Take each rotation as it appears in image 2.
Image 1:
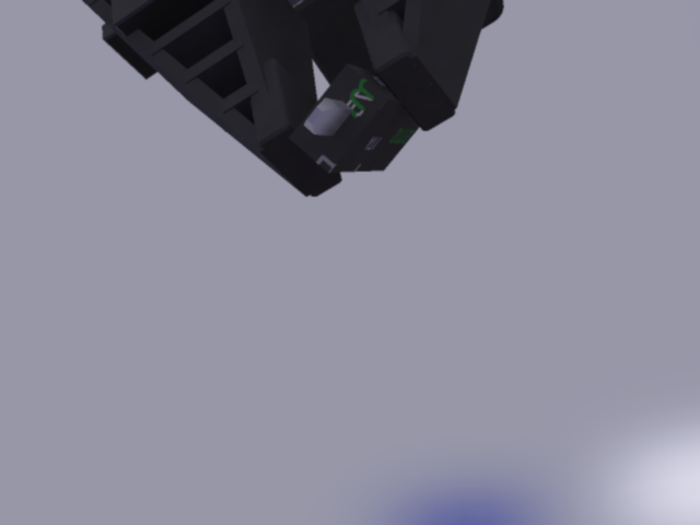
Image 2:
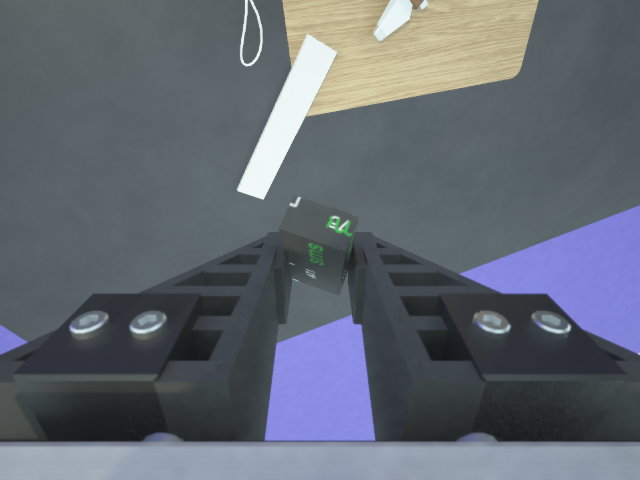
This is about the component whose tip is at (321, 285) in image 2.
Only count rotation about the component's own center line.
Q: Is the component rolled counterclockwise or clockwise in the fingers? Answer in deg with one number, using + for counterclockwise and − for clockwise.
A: -20
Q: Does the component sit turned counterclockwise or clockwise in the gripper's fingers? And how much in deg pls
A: Clockwise, 20°
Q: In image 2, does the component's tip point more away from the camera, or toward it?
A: Away
